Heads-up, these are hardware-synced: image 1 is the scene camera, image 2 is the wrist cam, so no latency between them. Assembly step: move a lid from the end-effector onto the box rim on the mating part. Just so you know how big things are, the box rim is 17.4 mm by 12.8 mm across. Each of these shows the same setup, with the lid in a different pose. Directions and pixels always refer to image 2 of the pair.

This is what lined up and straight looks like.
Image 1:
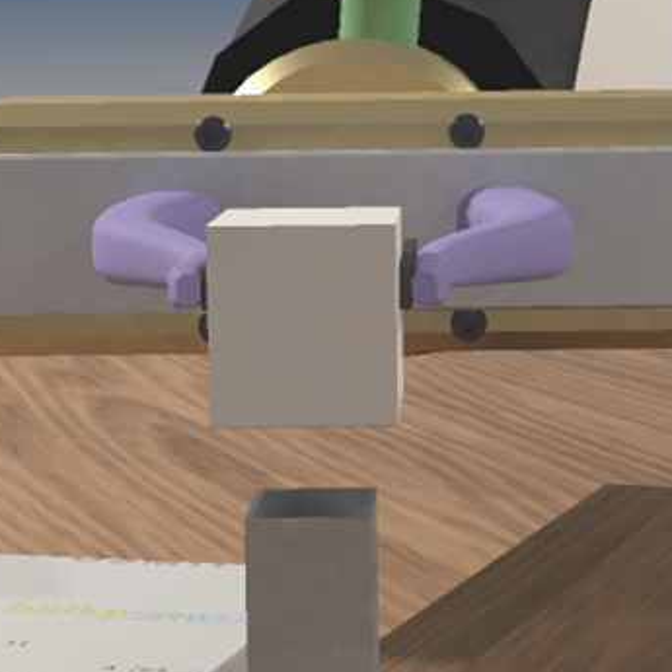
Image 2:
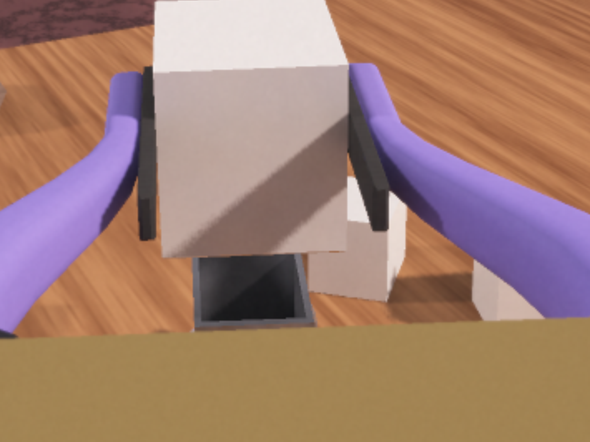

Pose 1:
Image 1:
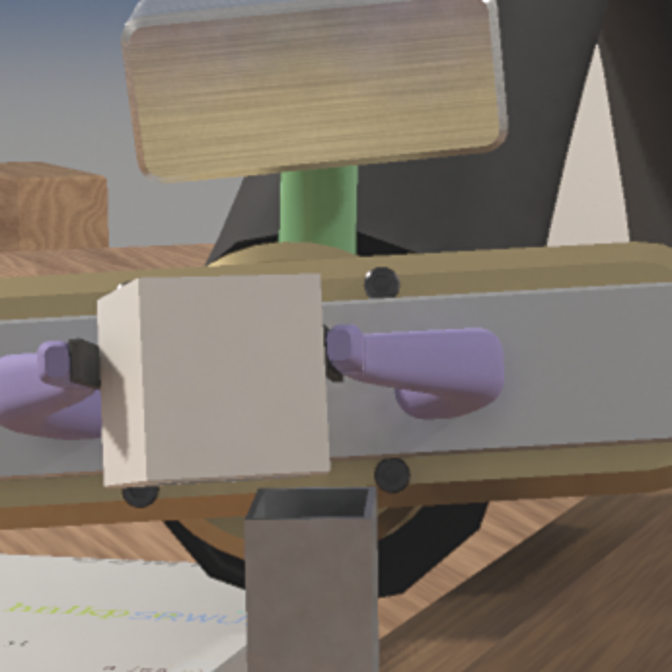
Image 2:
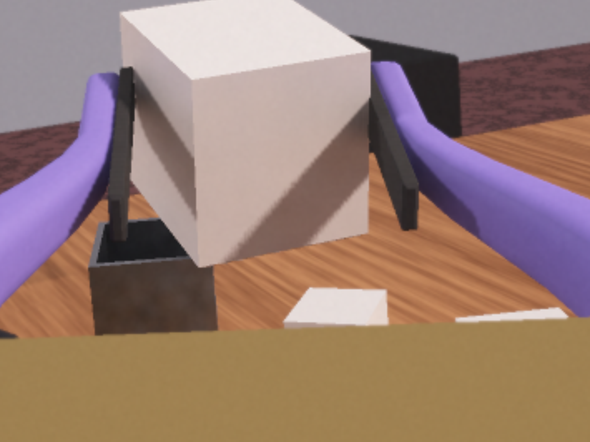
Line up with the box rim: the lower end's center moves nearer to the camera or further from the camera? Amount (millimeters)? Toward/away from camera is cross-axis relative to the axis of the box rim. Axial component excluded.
0.6 mm nearer

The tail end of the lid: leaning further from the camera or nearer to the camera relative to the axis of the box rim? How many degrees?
11° nearer

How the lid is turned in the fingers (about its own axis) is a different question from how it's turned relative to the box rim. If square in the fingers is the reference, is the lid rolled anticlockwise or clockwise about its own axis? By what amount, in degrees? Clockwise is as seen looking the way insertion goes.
19° anticlockwise
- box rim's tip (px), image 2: (151, 238)
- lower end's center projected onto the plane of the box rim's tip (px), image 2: (244, 229)

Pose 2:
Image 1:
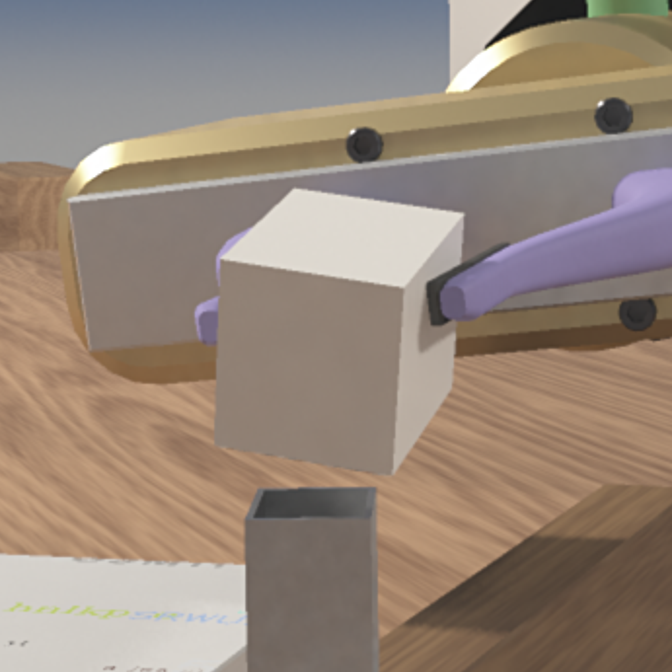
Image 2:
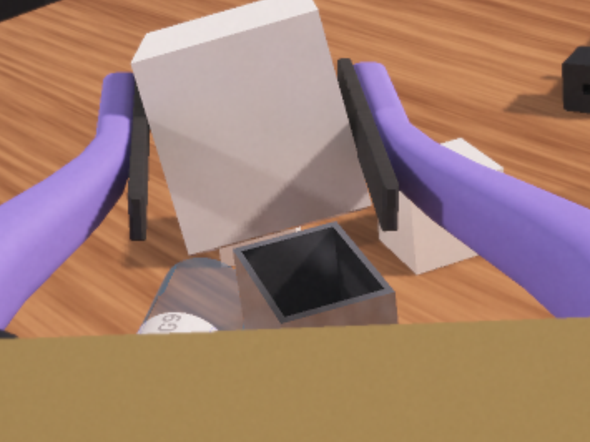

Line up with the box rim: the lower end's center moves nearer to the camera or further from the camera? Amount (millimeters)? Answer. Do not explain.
0.5 mm further

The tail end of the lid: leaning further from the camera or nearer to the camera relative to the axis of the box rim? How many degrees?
14° further

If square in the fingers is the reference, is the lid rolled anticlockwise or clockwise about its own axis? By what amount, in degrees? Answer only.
2° clockwise
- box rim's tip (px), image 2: (310, 269)
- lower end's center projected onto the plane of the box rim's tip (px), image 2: (286, 274)

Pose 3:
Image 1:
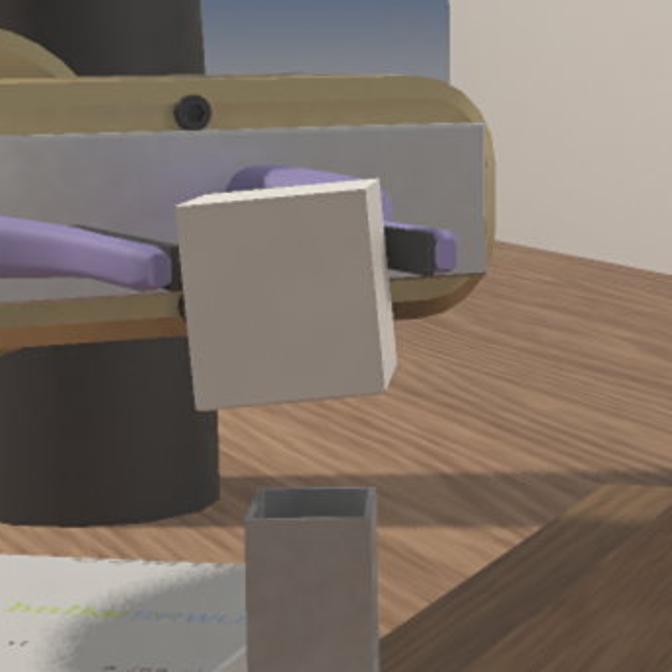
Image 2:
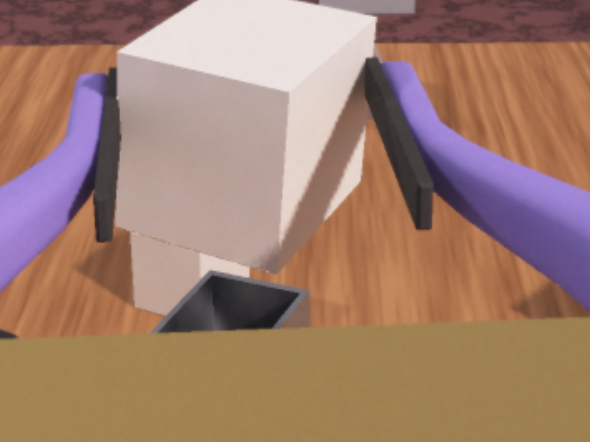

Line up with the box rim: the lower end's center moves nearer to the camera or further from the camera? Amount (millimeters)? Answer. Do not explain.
2.2 mm nearer

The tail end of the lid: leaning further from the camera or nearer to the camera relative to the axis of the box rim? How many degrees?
3° nearer

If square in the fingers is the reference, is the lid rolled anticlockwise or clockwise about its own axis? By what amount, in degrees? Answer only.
29° clockwise
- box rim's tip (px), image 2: (228, 314)
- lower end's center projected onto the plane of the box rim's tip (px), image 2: (244, 304)
